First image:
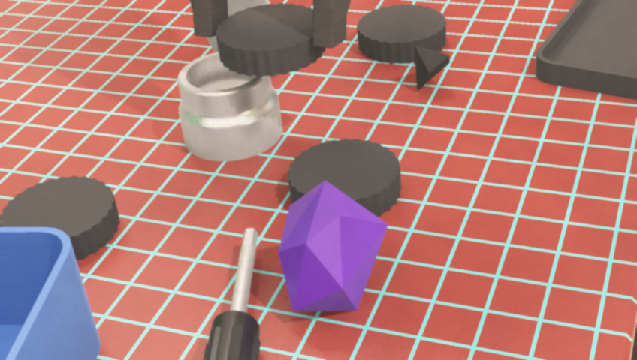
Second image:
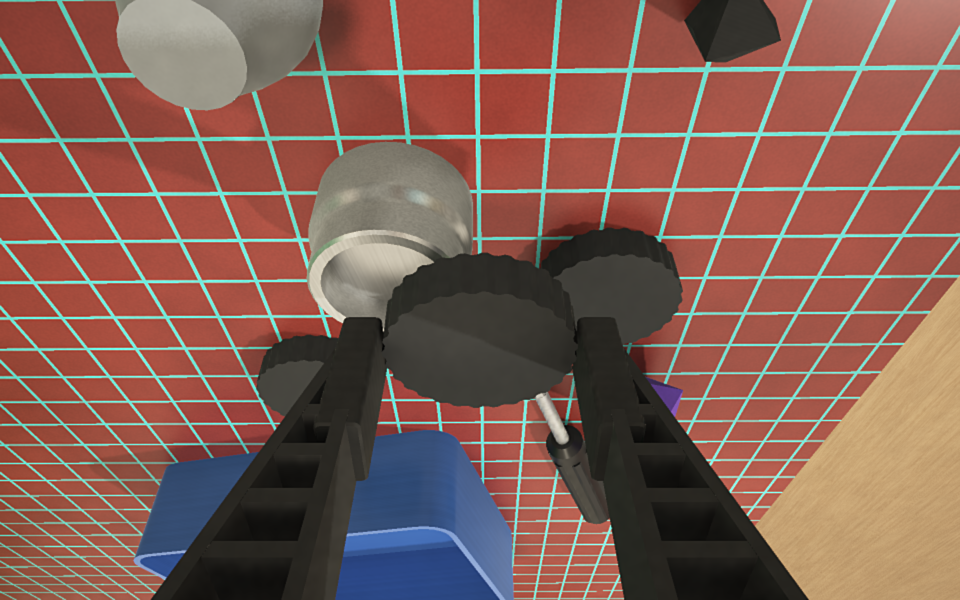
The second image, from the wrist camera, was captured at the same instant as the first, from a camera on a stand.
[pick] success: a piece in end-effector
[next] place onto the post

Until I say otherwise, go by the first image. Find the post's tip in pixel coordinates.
[223, 71]

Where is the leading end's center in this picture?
[272, 50]

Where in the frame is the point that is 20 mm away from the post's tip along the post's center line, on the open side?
[216, 28]

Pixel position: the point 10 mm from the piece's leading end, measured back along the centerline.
[270, 28]

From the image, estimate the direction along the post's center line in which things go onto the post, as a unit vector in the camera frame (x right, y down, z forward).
[0.09, 0.82, 0.56]

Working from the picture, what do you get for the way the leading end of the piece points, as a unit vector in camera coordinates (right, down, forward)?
[0.09, 0.82, 0.56]

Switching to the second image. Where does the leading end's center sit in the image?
[479, 318]

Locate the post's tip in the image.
[385, 289]

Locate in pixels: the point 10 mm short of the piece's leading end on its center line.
[479, 352]

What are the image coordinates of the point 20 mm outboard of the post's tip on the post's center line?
[377, 354]

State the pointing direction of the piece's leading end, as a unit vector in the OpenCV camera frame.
[0.00, -0.76, 0.65]

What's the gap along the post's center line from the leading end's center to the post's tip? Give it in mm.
11.0 mm

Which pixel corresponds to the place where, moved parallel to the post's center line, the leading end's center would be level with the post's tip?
[479, 284]

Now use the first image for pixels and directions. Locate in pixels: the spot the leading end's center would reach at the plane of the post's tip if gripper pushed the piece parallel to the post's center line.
[276, 74]

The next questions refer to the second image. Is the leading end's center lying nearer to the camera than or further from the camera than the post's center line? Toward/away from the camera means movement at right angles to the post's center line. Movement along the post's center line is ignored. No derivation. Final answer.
Nearer

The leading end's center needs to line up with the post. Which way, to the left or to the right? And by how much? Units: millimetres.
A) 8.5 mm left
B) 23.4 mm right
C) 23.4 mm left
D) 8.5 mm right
C

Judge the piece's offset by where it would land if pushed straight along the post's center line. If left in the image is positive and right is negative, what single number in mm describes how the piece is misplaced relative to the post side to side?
-23.4 mm

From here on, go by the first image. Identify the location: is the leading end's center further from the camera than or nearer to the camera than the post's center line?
Nearer

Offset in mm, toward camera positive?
9.6 mm
